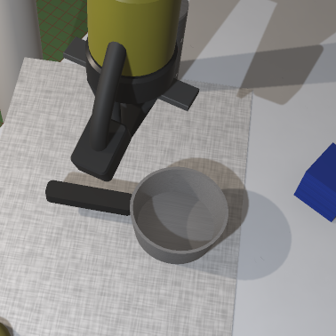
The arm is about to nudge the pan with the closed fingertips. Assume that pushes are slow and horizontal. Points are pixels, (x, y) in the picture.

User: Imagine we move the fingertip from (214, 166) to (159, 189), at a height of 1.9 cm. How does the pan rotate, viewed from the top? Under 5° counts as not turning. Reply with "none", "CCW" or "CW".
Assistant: CCW
